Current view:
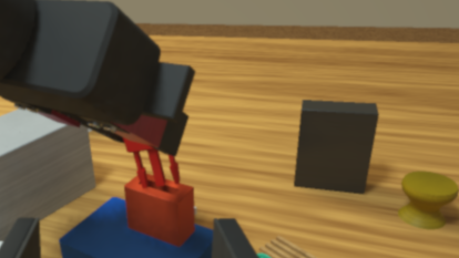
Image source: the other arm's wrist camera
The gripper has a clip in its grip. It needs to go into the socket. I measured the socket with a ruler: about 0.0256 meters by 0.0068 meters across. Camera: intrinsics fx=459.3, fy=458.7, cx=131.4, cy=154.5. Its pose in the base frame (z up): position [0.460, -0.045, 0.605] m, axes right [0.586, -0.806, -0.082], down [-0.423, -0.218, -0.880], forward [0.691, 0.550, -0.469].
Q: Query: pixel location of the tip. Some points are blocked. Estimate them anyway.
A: (161, 184)
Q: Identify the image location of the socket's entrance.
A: (158, 186)
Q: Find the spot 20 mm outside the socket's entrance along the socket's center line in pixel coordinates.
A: (156, 156)
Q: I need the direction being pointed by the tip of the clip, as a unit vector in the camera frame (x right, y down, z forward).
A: [0.25, 0.90, 0.35]
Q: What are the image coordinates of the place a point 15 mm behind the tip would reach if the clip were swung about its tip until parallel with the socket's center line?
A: (160, 161)
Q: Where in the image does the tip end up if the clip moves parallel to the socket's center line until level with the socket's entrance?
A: (161, 187)
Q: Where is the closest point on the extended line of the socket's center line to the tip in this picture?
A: (158, 182)
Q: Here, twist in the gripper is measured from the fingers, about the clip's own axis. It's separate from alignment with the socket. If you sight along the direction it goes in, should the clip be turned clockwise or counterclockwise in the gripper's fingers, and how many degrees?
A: Clockwise, 24 degrees
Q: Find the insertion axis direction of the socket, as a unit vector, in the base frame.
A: [0.00, 0.00, -1.00]
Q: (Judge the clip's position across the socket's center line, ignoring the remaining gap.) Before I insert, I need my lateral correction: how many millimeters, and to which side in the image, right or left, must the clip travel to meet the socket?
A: 1.9 mm, left
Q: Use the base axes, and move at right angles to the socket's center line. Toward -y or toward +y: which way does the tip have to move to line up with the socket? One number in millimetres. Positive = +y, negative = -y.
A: 2.6
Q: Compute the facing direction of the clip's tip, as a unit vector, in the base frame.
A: [0.01, -0.21, -0.98]
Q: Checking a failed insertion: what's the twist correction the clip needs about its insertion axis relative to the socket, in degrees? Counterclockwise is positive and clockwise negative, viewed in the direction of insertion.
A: -24°
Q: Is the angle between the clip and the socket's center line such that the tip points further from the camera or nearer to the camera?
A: Nearer
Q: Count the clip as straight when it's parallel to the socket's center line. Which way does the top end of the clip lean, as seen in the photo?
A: Left
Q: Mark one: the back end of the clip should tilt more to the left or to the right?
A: right
